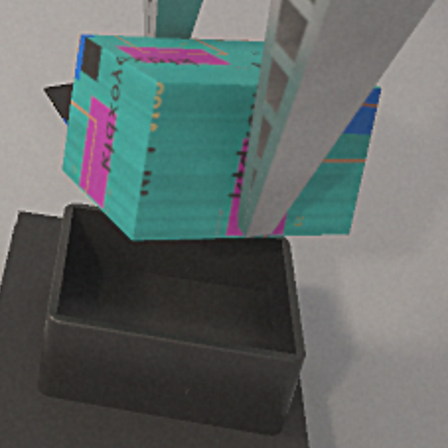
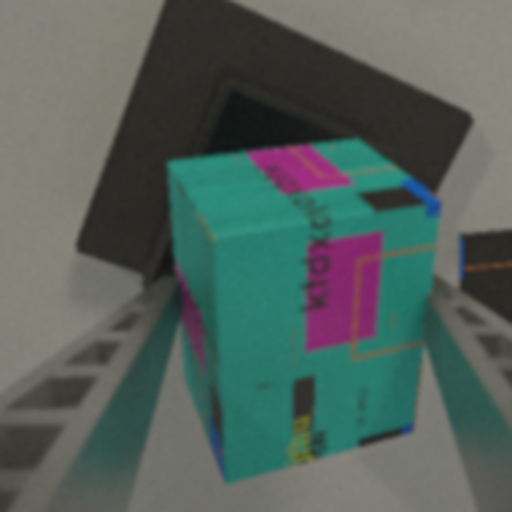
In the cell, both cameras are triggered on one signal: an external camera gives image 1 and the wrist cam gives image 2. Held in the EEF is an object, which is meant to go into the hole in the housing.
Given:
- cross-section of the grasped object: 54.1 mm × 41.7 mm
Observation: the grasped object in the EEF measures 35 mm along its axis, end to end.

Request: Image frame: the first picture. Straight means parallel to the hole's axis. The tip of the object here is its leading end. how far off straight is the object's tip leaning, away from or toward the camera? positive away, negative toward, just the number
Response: -15°

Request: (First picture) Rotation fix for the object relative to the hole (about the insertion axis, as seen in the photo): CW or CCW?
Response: CW

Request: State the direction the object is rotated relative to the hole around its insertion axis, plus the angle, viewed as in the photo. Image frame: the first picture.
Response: counterclockwise, 25°

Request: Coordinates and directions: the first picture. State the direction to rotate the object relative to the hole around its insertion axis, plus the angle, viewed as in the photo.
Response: clockwise, 25°

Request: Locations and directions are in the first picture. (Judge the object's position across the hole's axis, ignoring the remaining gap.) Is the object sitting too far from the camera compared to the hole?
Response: No

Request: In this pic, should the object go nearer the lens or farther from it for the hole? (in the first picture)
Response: Farther

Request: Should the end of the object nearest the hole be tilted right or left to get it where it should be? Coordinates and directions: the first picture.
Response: left

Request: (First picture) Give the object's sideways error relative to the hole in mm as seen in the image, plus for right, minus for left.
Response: +2 mm

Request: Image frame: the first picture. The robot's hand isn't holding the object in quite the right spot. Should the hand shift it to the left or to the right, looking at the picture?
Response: It should shift it to the left.
